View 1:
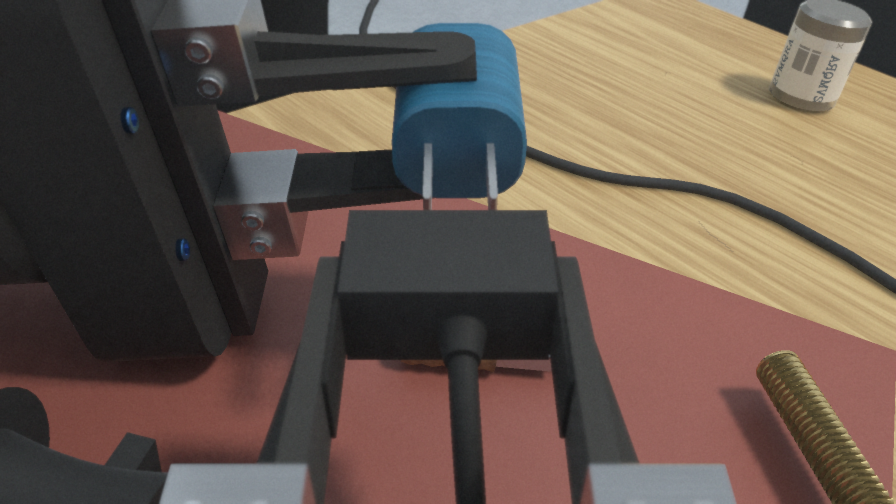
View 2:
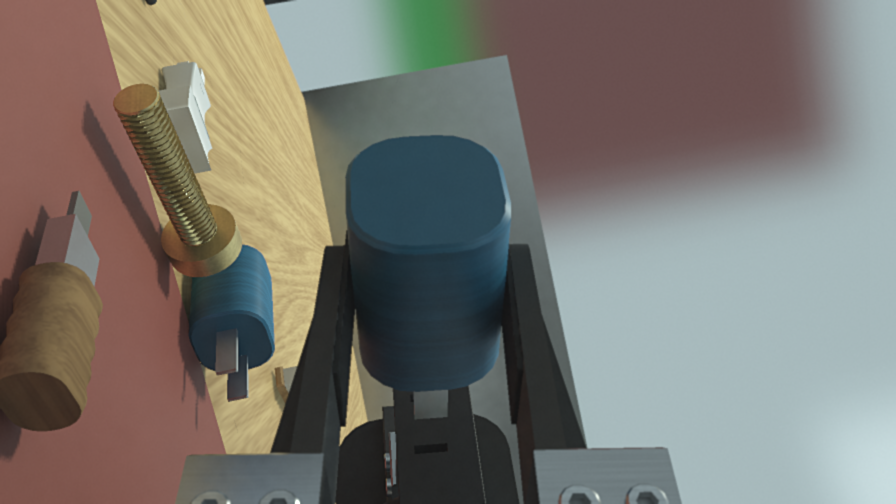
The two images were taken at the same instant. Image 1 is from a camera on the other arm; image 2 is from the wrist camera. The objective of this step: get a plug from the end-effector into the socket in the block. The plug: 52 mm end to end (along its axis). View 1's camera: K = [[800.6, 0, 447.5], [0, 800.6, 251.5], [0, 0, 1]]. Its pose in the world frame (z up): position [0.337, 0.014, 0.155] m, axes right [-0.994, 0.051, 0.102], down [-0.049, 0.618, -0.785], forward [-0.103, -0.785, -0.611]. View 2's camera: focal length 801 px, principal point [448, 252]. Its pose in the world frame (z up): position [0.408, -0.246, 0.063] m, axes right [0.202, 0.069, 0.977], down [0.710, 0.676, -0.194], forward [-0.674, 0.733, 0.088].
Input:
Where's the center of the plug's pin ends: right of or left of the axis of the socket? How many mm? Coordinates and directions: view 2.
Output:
0 mm
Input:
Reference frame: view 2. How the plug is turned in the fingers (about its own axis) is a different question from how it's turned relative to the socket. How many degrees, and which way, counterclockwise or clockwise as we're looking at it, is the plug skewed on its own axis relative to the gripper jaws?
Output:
4 degrees counterclockwise
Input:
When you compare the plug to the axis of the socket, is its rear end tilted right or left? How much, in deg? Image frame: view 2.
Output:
0°
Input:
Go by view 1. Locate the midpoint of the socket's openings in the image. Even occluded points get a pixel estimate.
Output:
[460, 249]
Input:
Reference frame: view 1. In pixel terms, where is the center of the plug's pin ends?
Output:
[460, 209]
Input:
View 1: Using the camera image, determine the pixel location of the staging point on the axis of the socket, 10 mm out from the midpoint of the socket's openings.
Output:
[459, 213]
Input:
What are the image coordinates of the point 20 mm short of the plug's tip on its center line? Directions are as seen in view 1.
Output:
[459, 148]
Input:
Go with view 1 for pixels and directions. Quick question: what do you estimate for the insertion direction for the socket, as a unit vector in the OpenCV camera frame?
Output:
[0.00, 0.68, -0.73]
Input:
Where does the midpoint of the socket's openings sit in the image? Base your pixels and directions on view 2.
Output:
[428, 422]
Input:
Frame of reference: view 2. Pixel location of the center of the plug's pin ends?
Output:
[428, 389]
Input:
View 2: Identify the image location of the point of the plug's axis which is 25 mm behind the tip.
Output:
[427, 304]
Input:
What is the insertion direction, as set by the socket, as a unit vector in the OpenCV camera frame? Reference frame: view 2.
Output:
[-0.01, 0.72, 0.69]
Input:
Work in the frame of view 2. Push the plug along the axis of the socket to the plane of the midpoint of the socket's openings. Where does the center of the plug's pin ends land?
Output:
[428, 421]
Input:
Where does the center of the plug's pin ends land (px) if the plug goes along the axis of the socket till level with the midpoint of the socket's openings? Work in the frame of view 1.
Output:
[460, 249]
